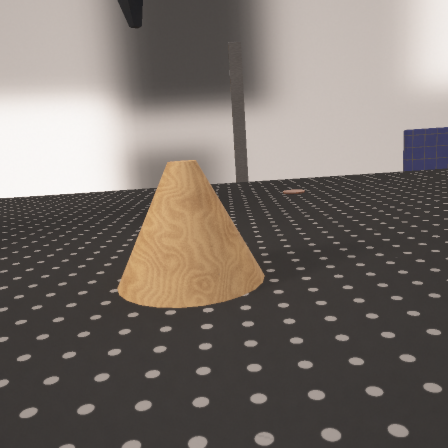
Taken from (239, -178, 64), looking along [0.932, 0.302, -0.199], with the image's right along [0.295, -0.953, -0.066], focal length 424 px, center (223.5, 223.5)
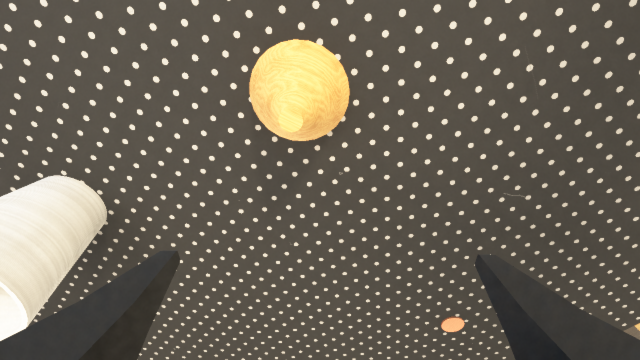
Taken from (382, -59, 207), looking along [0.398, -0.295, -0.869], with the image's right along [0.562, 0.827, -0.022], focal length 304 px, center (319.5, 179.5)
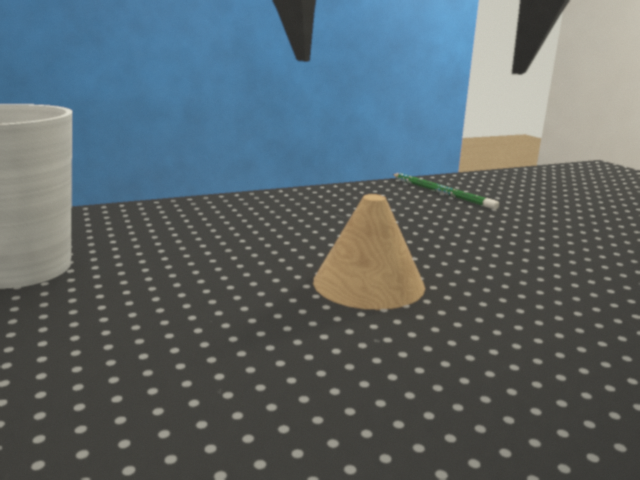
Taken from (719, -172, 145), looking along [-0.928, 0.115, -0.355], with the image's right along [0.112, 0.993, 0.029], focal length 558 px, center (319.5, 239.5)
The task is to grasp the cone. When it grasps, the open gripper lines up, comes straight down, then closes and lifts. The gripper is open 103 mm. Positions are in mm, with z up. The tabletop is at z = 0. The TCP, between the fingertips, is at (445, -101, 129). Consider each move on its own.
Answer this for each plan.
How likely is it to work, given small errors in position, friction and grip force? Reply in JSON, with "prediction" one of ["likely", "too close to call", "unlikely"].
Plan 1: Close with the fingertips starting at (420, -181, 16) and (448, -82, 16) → {"prediction": "unlikely"}
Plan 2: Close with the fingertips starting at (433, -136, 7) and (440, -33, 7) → {"prediction": "unlikely"}
